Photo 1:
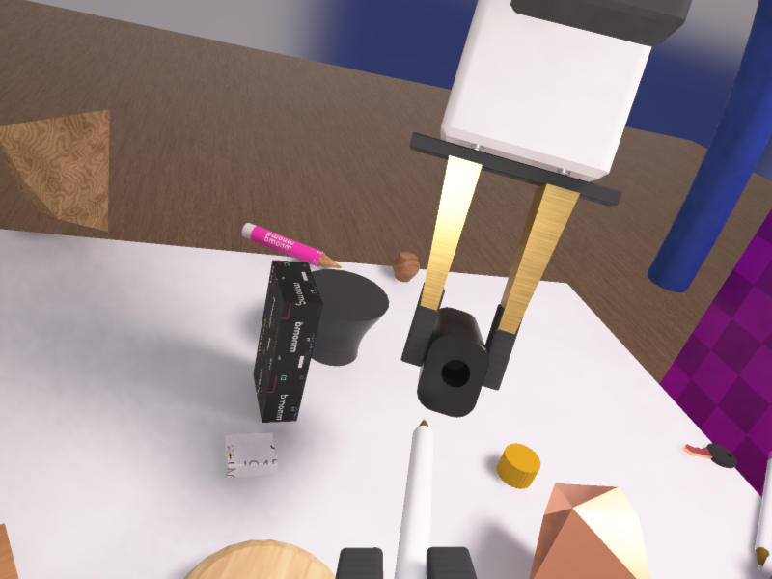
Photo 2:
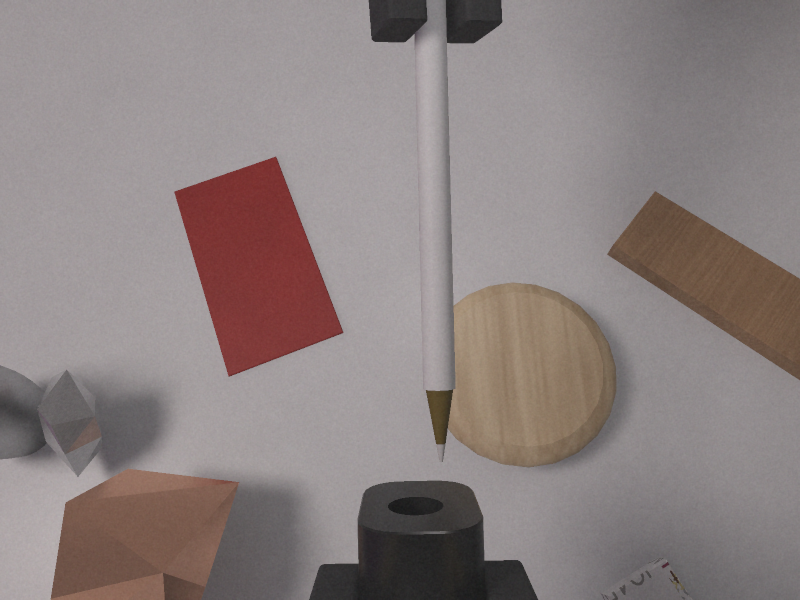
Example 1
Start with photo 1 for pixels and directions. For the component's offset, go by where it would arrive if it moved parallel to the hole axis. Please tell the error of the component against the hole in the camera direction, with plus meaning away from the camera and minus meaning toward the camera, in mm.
+17.7 mm
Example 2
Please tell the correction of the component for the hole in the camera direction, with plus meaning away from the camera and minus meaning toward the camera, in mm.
-17.7 mm
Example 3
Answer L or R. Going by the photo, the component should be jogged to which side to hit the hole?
R
